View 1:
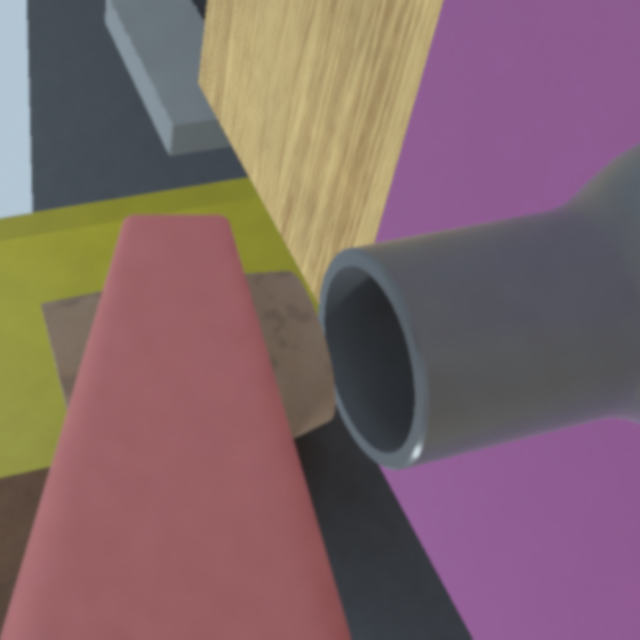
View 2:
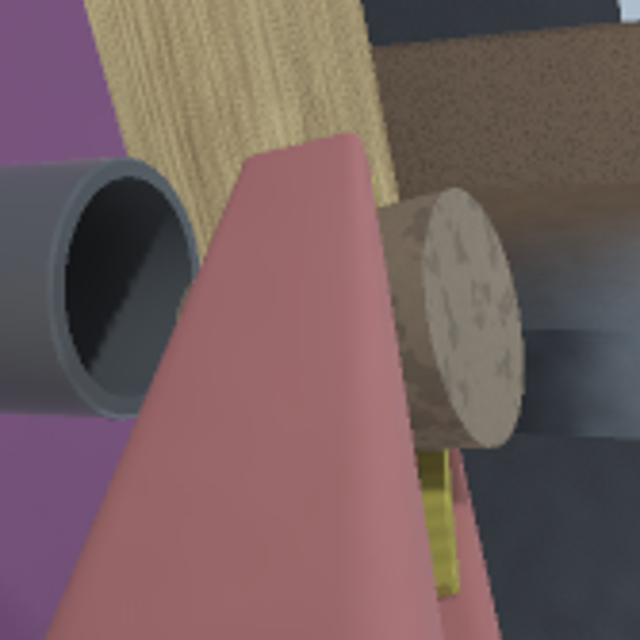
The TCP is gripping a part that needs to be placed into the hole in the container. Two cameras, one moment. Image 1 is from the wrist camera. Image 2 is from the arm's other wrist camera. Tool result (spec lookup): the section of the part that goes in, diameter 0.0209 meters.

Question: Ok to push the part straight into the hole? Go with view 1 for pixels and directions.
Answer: No. Tilt the part's tail end 3° up in the image and 8° closer to the camera, pivoting on its leading end. Move the part 3 mm down in the image and 6 mm farther from the camera. Then push it straight in.
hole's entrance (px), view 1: [365, 359]
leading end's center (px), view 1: [306, 345]
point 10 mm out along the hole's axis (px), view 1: [283, 377]
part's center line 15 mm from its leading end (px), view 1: [168, 382]
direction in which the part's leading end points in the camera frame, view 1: [0.96, -0.24, 0.13]
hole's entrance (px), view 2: [133, 286]
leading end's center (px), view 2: [224, 354]
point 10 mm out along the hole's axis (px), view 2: [223, 285]
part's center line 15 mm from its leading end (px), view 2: [366, 332]
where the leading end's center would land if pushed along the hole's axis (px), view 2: [144, 353]
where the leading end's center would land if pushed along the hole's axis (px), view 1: [383, 329]

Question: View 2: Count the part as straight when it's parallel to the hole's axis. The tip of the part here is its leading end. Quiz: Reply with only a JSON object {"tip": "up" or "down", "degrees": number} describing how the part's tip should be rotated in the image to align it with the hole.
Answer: {"tip": "up", "degrees": 8}

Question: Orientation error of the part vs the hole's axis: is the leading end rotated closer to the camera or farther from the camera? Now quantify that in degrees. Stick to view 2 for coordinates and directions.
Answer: 2° farther

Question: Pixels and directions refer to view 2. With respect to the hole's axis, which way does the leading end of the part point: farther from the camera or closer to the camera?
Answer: farther
